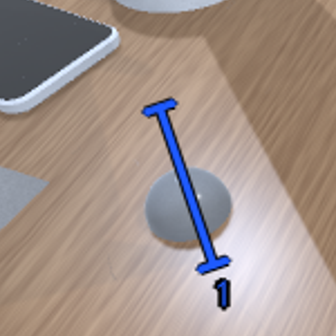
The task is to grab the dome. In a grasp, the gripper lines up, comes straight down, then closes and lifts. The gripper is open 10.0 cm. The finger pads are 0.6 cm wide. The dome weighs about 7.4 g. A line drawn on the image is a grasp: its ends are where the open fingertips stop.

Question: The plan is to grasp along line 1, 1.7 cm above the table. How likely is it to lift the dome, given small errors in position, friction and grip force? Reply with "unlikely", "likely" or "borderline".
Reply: unlikely
